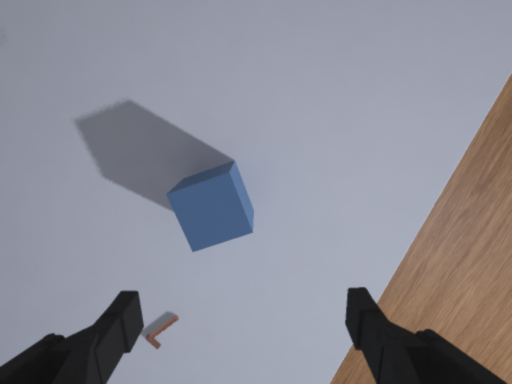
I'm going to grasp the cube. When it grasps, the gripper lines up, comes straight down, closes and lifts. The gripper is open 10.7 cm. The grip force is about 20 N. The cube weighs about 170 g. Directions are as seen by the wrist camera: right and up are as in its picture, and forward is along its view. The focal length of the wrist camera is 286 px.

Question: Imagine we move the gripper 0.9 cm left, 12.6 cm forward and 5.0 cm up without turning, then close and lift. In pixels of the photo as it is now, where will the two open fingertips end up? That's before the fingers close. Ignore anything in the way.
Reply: [184, 203] and [295, 201]

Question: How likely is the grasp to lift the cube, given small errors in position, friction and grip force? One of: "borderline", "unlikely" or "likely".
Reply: unlikely
